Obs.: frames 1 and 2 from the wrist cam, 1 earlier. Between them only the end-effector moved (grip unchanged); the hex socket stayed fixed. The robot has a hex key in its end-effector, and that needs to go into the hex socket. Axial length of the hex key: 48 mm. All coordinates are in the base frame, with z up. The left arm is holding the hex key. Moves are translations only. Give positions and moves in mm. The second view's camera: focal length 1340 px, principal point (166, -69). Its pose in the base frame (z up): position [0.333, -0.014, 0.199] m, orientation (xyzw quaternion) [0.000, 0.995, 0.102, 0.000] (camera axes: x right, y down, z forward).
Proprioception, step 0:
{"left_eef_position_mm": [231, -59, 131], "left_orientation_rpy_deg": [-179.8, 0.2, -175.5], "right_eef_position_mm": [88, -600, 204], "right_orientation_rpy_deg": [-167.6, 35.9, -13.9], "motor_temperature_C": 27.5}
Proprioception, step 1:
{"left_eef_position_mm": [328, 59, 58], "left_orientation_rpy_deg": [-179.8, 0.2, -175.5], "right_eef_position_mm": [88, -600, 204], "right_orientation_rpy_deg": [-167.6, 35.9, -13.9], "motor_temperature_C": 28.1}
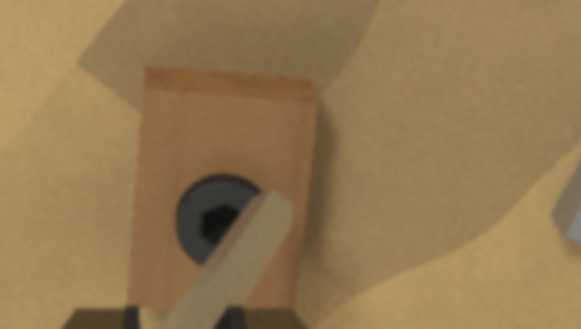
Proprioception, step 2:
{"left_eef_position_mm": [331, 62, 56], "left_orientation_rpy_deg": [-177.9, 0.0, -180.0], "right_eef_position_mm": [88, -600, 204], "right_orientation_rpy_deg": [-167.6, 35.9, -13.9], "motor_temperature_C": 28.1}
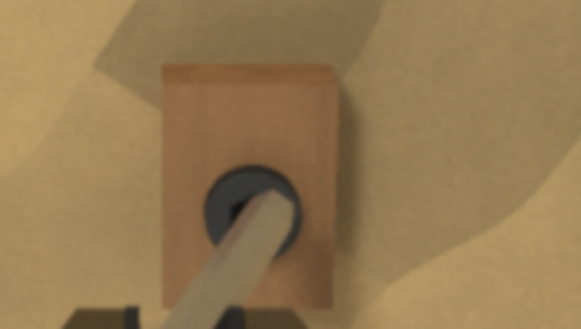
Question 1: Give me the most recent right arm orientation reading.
[-167.6, 35.9, -13.9]
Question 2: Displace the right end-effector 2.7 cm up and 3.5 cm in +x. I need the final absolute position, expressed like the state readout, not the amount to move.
[123, -600, 231]
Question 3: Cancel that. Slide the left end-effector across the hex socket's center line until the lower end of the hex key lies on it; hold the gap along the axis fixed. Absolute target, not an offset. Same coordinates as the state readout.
[333, 69, 56]
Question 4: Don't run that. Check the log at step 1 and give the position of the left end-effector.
[328, 59, 58]
